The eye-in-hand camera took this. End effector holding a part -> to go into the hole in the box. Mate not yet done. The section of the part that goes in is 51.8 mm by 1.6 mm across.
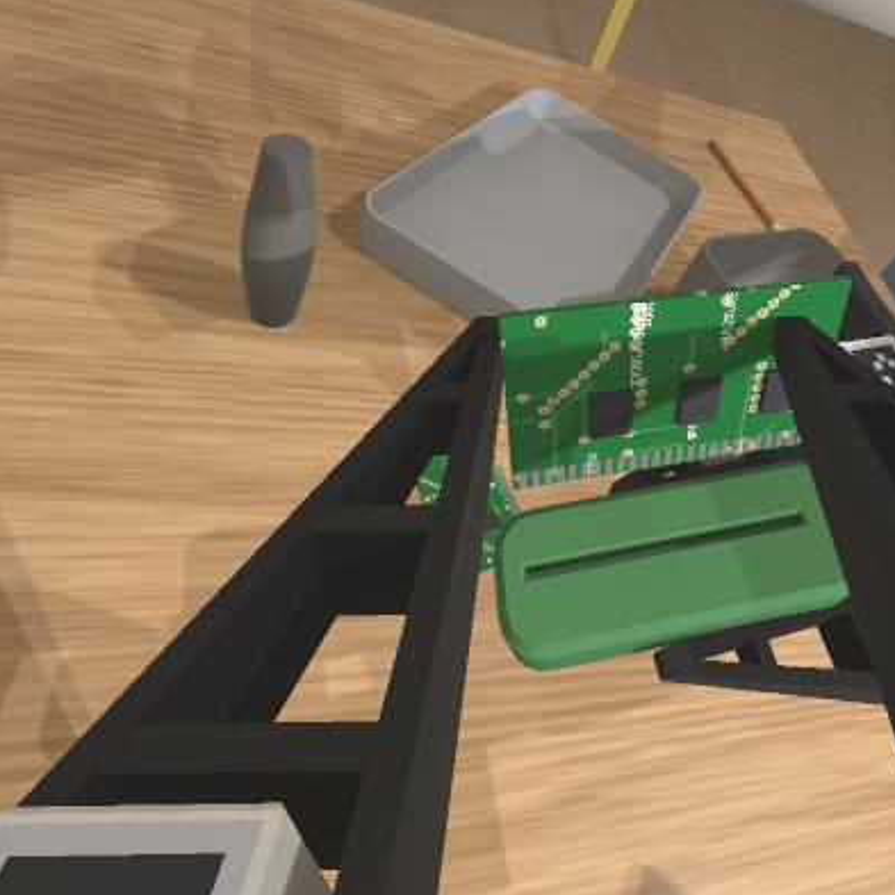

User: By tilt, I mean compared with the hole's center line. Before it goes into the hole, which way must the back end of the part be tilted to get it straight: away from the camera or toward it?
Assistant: The back end must be tilted 19° toward the camera.
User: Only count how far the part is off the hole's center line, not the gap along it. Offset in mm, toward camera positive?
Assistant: -7.4 mm
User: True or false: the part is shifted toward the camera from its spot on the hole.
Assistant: False
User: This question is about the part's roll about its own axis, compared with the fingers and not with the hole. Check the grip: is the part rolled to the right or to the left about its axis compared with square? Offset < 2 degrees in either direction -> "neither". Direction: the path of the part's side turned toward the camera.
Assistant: right
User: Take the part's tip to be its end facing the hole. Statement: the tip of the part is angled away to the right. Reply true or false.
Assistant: true
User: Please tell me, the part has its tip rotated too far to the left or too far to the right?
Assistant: Too far to the right.
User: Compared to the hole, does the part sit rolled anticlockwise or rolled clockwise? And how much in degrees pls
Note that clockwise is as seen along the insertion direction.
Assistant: 1 degree anticlockwise
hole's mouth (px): (667, 543)
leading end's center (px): (666, 462)
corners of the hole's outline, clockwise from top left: (525, 565), (799, 511), (803, 522), (526, 577)
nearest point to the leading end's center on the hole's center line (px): (676, 511)
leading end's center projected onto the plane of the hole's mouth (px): (658, 499)
